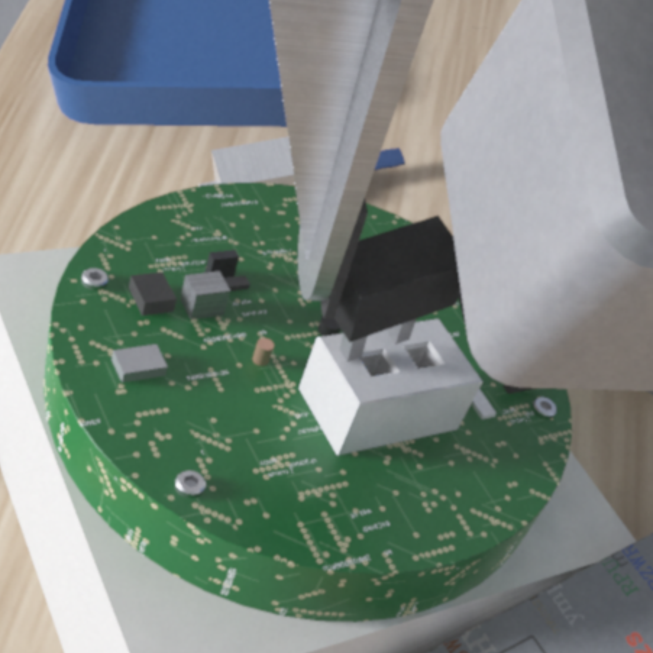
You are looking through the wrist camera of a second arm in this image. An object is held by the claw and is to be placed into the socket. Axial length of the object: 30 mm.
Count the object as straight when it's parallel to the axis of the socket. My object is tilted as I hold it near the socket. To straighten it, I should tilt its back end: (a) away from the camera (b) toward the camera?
a

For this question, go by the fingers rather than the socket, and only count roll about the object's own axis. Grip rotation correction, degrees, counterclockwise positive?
-22°

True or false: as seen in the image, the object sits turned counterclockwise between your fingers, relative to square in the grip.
True

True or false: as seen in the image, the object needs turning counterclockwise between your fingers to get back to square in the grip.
False

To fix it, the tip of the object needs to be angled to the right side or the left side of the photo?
It needs to be angled to the left side.

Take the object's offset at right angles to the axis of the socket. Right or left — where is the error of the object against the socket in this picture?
Left

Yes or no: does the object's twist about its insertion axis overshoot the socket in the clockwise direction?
No
